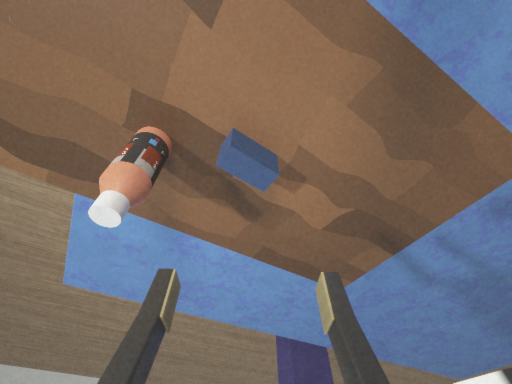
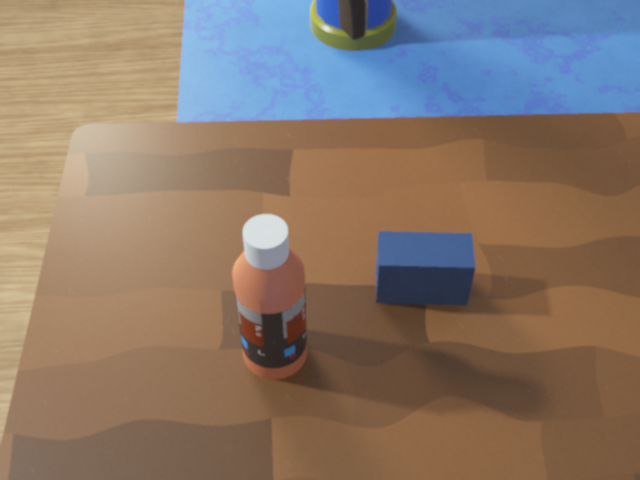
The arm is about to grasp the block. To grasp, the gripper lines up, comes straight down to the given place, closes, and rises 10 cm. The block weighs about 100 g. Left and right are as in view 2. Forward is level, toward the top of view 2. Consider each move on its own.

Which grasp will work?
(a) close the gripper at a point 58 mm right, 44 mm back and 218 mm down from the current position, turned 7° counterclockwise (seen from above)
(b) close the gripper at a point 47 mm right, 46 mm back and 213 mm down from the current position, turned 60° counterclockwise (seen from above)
(b)

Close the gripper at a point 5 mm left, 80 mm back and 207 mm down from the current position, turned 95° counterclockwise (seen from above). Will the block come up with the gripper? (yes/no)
no

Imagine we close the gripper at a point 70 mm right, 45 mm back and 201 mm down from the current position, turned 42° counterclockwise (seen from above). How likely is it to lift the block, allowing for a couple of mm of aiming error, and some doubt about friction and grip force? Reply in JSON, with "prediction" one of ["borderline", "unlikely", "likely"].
{"prediction": "unlikely"}

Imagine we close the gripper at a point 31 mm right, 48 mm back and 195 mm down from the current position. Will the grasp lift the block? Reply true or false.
false

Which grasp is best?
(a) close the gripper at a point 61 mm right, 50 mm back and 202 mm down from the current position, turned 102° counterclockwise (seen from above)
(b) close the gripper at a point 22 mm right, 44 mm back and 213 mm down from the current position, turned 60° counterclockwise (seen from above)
(b)
